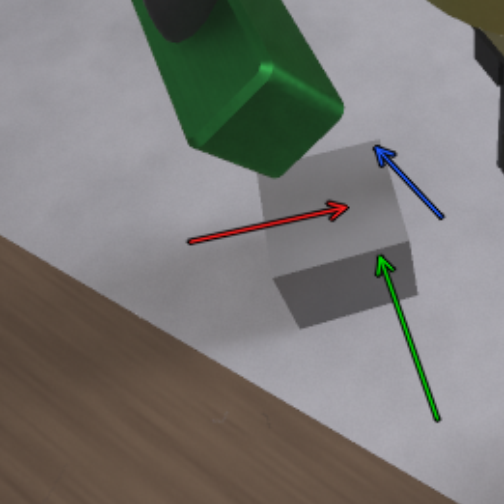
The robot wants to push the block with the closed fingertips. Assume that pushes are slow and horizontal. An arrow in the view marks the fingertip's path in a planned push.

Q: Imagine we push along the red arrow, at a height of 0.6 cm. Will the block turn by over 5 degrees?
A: Yes
